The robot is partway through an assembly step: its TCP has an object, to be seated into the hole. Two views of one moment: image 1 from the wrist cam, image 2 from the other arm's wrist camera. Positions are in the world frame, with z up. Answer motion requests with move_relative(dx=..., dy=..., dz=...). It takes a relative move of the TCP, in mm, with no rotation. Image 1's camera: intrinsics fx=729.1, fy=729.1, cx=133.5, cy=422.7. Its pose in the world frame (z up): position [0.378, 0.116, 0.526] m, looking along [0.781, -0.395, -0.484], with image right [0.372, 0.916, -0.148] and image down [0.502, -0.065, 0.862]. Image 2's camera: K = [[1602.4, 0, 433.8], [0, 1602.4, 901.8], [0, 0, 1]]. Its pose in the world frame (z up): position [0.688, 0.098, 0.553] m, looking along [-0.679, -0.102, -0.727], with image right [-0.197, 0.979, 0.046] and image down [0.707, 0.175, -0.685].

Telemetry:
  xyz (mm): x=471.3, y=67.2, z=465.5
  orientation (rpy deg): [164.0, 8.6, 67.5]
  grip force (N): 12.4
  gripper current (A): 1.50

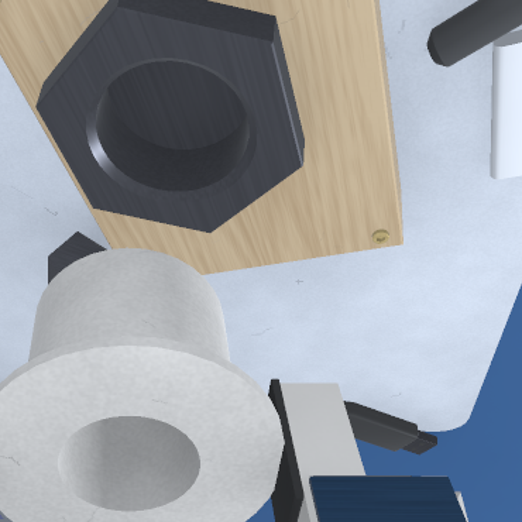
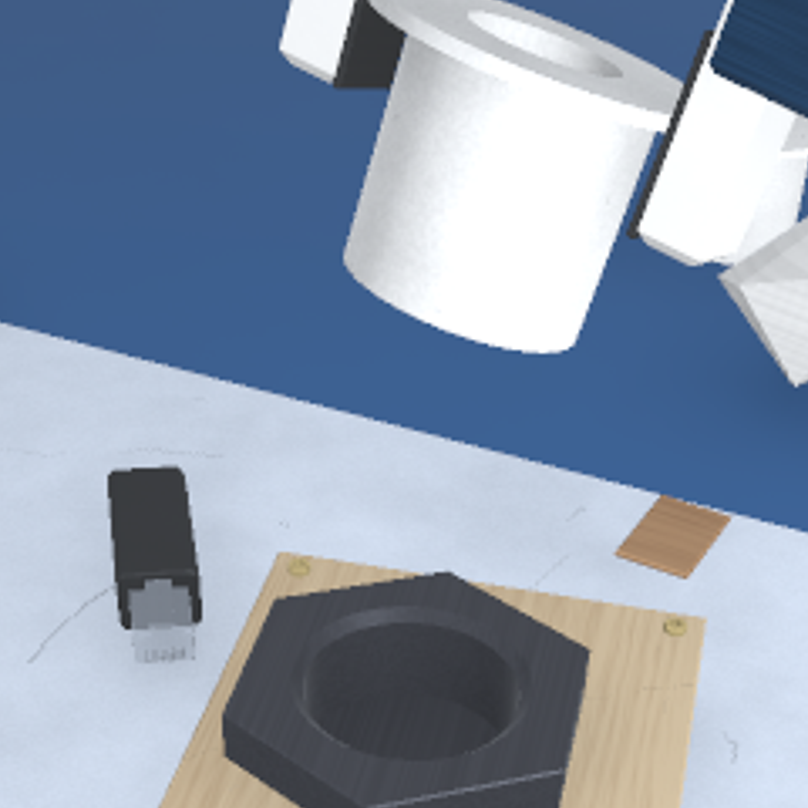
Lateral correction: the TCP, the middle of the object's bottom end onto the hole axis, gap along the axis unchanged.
move_relative(dx=8.0, dy=-3.1, dz=0.0)
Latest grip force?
12.4 N
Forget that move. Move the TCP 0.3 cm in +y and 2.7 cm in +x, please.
move_relative(dx=27.0, dy=3.0, dz=0.0)
